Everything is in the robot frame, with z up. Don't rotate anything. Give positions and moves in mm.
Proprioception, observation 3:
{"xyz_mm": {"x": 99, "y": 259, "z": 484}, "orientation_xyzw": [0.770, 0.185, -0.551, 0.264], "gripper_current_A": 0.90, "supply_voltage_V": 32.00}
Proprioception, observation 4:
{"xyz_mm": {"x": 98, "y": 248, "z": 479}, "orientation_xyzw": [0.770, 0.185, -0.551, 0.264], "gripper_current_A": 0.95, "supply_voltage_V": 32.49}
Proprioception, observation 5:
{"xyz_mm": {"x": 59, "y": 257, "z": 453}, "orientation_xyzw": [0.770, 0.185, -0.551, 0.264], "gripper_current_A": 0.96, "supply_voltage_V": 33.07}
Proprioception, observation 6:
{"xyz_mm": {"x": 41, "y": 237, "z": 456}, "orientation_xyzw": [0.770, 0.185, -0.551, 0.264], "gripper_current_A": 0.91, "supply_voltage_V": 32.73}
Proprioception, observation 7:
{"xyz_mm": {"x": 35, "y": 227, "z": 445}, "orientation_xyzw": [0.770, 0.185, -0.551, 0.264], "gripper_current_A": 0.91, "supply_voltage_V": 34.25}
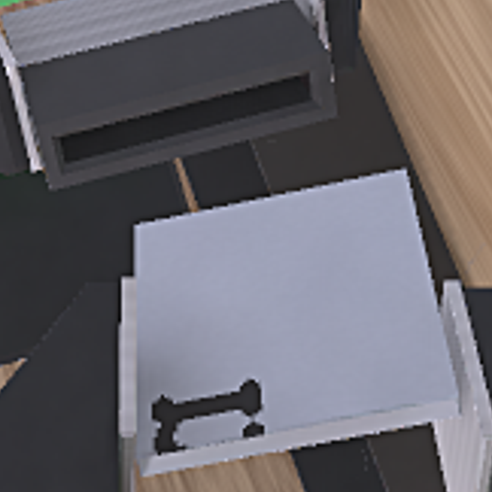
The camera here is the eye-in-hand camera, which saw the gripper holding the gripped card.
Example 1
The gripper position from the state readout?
{"x": 35, "y": 227, "z": 445}
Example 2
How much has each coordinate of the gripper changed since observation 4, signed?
{"x": -63, "y": -21, "z": -34}
